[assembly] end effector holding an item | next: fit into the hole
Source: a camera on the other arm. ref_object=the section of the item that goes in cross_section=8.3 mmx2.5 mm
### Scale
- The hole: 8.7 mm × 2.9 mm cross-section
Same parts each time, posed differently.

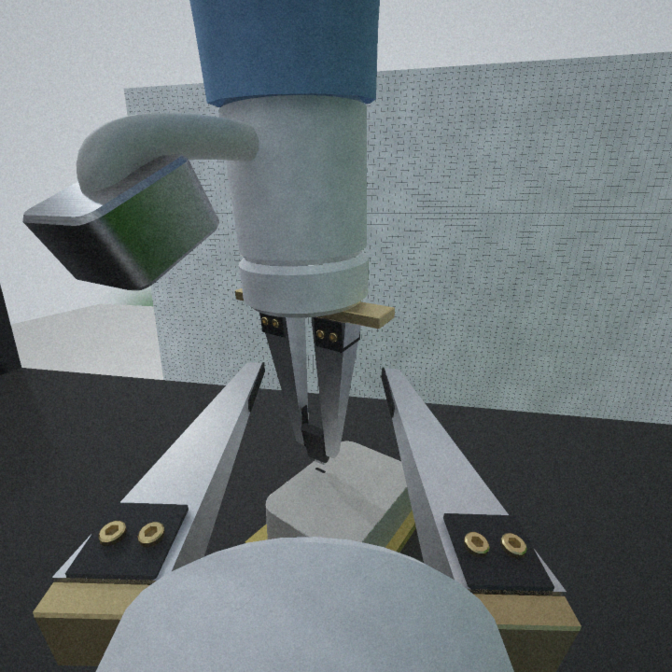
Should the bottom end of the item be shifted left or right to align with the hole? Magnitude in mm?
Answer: 0 mm

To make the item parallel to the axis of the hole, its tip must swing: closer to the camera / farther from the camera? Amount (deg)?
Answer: 24° closer
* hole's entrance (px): x=320, y=470

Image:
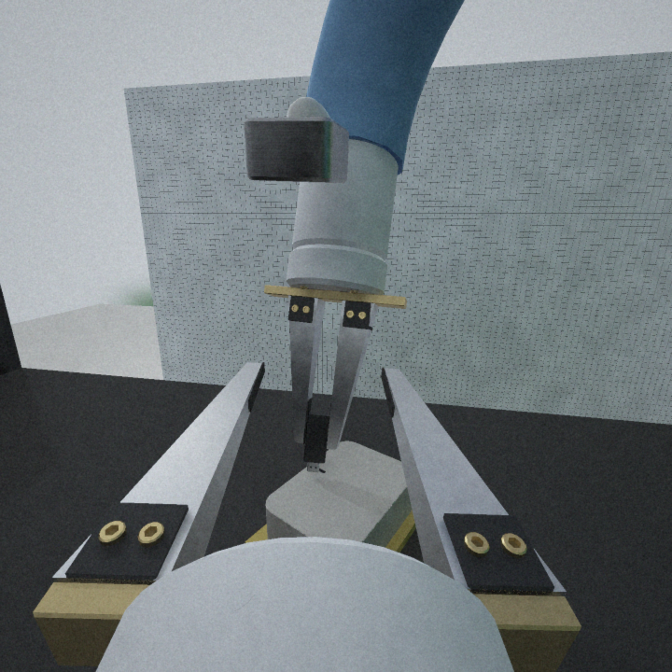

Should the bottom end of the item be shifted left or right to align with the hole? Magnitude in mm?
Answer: 5 mm right

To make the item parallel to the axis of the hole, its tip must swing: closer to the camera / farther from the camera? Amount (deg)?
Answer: 16° farther
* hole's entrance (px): x=320, y=470

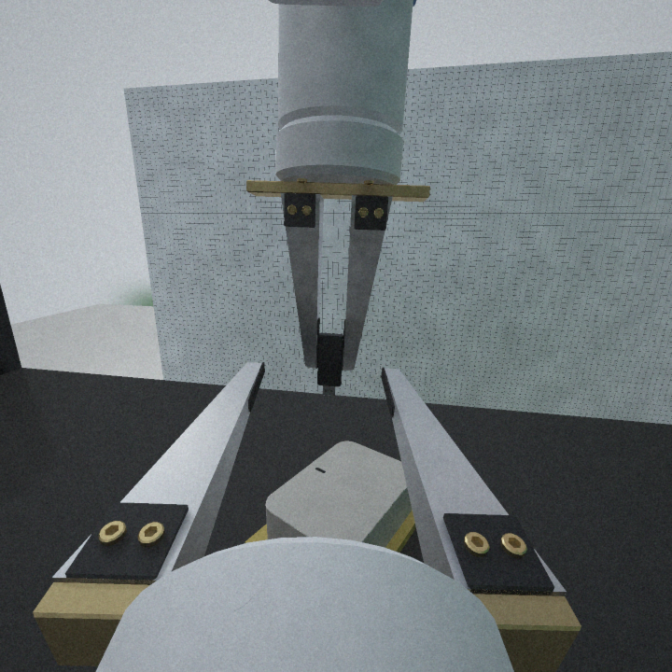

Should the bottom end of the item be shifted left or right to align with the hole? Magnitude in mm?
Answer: 5 mm left

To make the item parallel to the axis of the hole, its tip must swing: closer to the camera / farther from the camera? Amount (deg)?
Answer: 2° farther
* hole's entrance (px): x=320, y=470

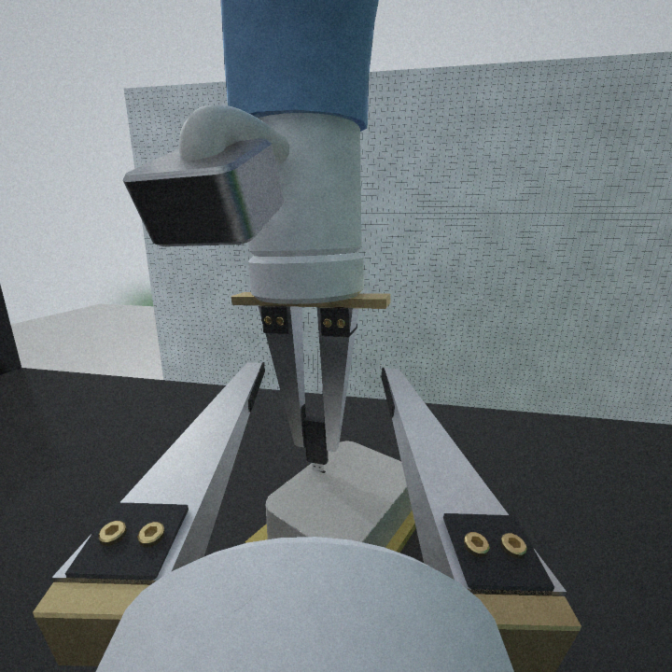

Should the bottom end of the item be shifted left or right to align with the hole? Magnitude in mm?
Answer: 2 mm right

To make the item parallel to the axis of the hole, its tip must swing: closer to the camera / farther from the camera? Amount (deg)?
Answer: 1° farther
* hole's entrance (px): x=320, y=470

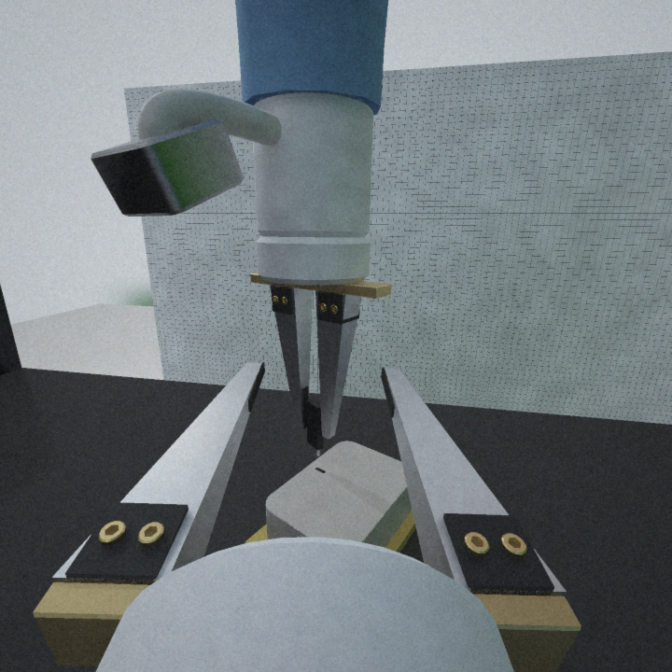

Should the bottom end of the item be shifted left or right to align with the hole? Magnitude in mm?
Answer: 3 mm right

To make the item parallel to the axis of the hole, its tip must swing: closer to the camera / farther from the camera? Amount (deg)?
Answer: 1° farther
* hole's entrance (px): x=320, y=470

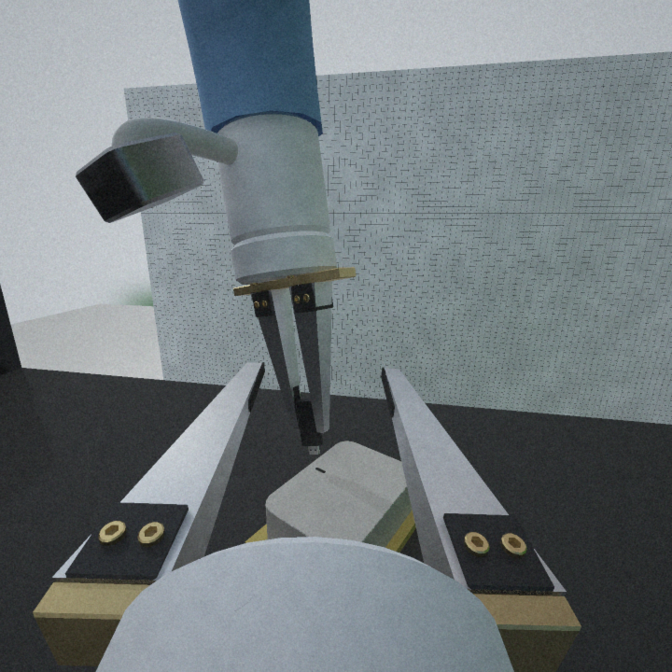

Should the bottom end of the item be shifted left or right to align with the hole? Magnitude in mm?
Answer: 4 mm right

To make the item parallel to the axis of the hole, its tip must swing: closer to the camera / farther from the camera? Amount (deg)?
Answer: 10° farther
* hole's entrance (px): x=320, y=470

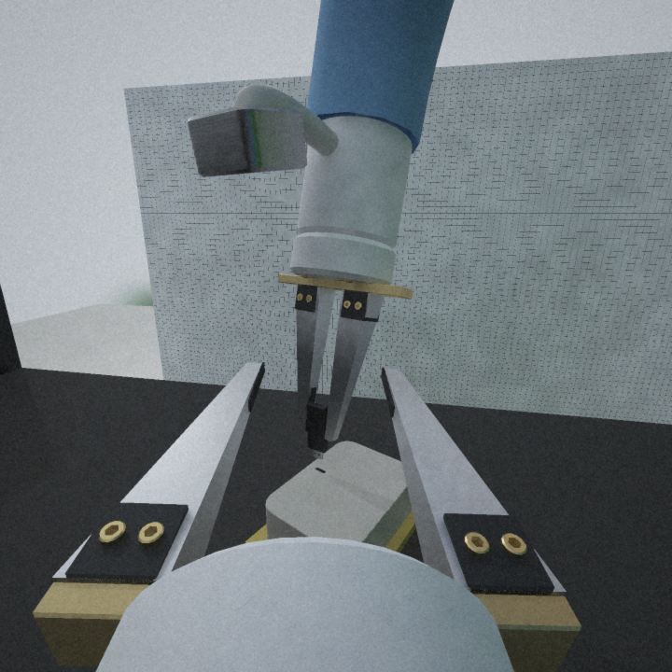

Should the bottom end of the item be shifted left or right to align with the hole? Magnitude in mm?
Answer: 2 mm right

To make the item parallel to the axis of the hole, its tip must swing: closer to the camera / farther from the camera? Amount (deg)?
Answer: 3° farther
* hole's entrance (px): x=320, y=470

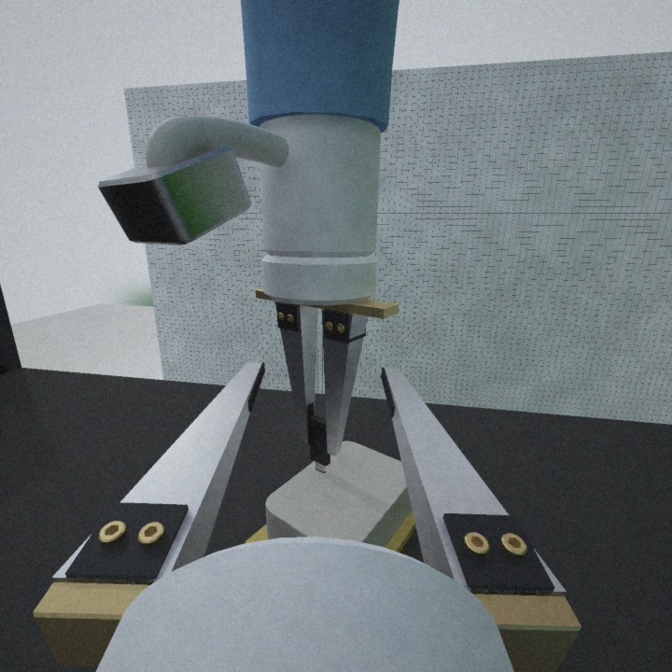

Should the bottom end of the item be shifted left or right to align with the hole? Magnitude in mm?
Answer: 0 mm

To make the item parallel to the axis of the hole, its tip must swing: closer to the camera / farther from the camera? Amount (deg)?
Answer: 0°
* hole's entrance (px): x=320, y=470
